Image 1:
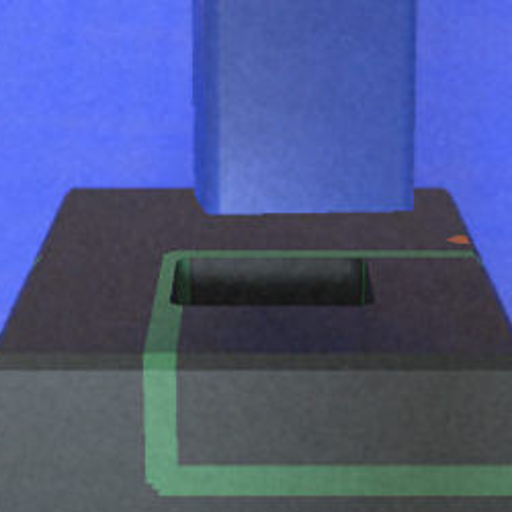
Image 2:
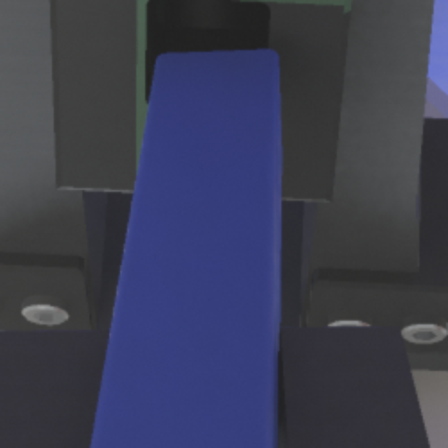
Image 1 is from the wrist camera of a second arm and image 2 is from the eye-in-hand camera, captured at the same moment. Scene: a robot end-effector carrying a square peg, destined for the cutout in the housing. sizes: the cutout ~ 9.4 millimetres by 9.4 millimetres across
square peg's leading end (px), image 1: [299, 201]
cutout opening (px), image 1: [271, 280]
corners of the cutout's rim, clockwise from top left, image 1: [176, 257], [365, 257], [376, 305], [168, 305]
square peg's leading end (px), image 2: [219, 109]
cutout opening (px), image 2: [206, 56]
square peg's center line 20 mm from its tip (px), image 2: [209, 235]
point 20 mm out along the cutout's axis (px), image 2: [194, 199]
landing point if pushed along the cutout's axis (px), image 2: [221, 81]
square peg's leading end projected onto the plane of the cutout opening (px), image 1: [299, 291]

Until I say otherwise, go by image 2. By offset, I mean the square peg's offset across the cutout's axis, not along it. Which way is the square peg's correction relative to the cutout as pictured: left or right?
Left

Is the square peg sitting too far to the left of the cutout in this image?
No

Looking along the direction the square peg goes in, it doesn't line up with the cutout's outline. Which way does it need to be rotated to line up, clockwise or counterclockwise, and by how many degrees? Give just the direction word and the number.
clockwise 5.4

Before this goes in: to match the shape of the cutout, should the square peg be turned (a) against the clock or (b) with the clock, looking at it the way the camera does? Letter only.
b

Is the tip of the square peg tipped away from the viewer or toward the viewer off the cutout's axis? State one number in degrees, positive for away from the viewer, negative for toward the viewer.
5.7

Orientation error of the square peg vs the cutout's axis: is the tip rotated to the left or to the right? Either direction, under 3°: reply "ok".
ok

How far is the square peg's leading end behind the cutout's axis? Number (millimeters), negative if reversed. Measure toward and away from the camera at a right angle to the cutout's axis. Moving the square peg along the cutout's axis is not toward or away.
2.0

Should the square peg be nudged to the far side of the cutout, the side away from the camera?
No
